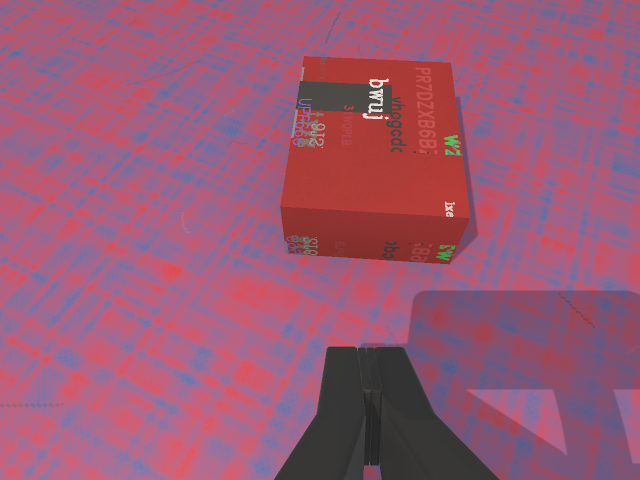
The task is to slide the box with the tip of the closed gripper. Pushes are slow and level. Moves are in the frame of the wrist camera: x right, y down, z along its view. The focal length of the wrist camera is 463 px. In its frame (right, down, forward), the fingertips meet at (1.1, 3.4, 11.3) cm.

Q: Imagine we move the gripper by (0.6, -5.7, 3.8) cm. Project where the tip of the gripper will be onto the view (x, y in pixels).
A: (371, 170)

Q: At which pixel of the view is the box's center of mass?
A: (372, 153)

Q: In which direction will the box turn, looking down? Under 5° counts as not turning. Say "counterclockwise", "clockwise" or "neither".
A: neither

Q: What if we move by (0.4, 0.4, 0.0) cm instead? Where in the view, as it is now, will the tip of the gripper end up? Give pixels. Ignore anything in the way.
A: (380, 397)
